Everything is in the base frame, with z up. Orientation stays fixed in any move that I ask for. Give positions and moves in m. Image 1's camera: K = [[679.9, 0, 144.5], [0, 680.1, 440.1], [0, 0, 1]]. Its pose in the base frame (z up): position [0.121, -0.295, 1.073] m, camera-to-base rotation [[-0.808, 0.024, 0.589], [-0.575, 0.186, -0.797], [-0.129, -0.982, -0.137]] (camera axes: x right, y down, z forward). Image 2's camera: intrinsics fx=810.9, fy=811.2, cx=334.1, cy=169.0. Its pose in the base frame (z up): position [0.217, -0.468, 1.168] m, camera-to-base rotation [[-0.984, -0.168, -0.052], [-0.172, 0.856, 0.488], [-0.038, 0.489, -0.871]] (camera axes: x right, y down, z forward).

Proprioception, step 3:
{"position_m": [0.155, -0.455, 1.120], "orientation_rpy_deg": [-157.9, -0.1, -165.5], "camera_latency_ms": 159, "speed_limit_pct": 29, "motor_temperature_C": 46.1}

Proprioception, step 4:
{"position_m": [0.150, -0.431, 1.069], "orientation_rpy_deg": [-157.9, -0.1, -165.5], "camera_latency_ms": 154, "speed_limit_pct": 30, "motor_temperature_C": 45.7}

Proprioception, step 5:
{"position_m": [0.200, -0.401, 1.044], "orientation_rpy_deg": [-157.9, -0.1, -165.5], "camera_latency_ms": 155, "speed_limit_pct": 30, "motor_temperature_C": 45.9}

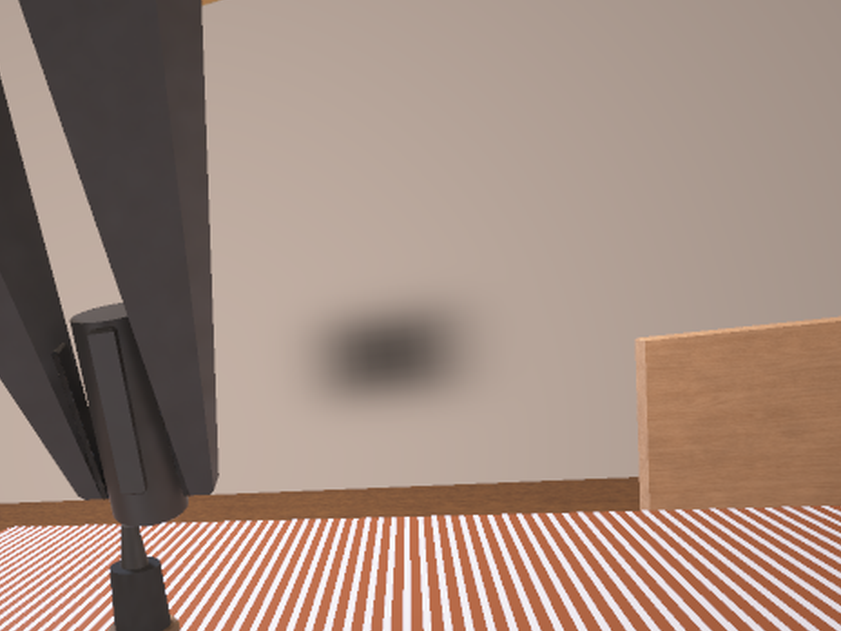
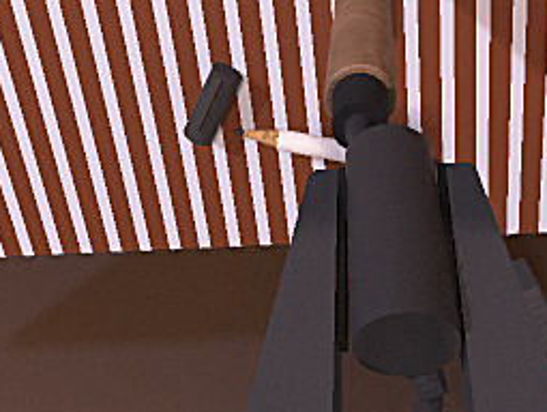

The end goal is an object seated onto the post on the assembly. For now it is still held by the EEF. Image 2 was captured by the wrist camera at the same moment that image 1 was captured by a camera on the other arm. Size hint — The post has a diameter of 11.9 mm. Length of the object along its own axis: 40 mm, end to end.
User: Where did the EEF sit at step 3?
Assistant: [0.155, -0.455, 1.120]

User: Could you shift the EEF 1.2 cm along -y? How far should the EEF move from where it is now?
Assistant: [0.000, -0.012, 0.000]
